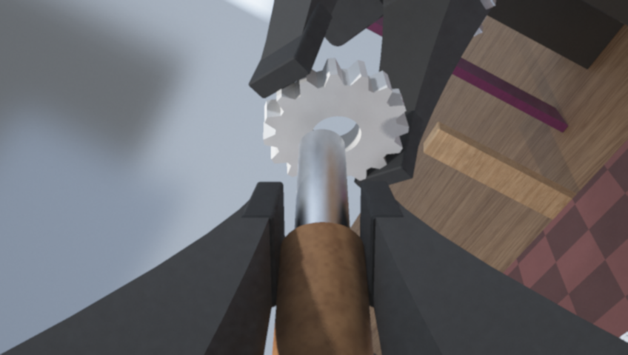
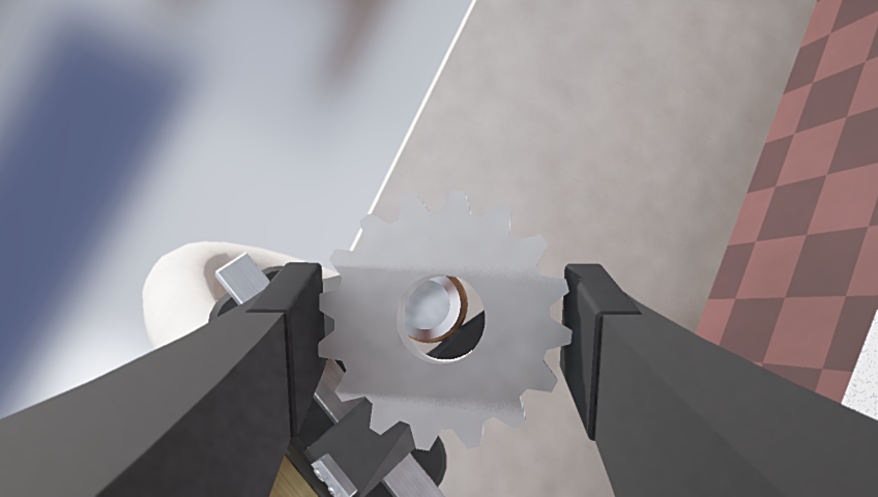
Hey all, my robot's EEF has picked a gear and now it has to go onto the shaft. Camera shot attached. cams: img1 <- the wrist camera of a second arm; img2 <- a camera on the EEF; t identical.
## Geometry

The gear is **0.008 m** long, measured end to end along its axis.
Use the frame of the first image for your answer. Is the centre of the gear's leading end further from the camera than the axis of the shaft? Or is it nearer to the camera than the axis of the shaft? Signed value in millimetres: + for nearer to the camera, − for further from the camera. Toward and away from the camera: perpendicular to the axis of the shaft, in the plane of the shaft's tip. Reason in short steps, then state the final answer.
Leading end at [336, 135], shaft at [321, 143]
Gap along the axis ≈ 5.8 mm
Pushed straight on, it lands at [336, 147]
Its miss has a component of 4.0 px further from the camera
Scale that way ≈ 2.65 px/mm
Offset = 4.0 / 2.65 = 1.5 mm
=> -1.5
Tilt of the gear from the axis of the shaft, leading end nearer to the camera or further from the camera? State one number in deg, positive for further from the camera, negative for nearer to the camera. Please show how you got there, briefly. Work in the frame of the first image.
Leading end at [336, 135]
10 mm back along its center line: [333, 115]
If it were straight, that would be at [335, 117]
The difference has a component of 2.1 px nearer to the camera
At about 2.56 px/mm, that's 2.1 / 2.56 = 0.8 mm
Its rear end leans asin(0.8 / 10) = 5° that way, so its leading end points further from the camera
=> 5
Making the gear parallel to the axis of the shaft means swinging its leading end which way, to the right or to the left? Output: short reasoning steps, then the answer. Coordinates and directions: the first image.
Leading end at [336, 135]
10 mm back along its center line: [333, 115]
If it were straight, that would be at [335, 117]
The difference has a component of 2.1 px to the left
At about 3.08 px/mm, that's 2.1 / 3.08 = 0.7 mm
Its rear end leans asin(0.7 / 10) = 4° that way, so its leading end points to the right
=> Left
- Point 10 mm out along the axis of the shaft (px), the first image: [321, 124]
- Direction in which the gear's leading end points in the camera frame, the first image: [0.06, 0.72, -0.69]
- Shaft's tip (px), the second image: [425, 304]
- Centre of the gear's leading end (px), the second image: [445, 317]
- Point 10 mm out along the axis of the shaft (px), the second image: [423, 304]
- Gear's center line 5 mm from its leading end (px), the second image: [442, 318]
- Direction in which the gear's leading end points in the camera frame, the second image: [0.11, 0.08, 0.99]
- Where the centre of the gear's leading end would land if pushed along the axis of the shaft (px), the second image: [445, 317]
